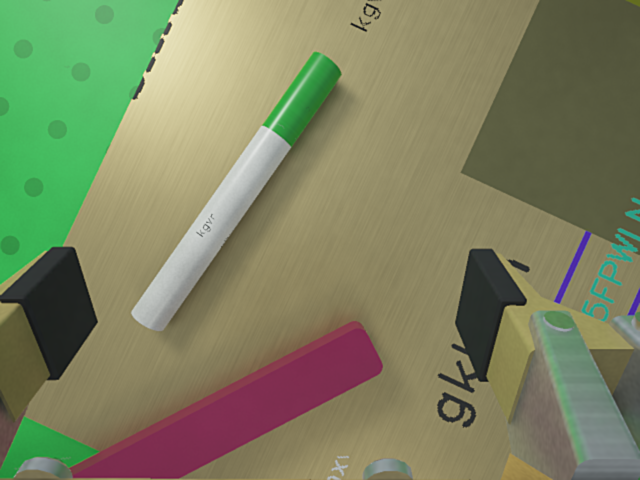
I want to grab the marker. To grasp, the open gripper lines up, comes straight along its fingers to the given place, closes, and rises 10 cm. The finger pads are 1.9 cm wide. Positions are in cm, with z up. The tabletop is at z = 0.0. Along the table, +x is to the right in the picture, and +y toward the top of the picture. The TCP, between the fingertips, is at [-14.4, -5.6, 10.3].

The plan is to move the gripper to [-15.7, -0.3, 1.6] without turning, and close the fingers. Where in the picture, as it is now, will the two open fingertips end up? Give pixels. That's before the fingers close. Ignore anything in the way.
[164, 145] and [364, 147]

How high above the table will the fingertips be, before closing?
1.6 cm

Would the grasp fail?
Yes.
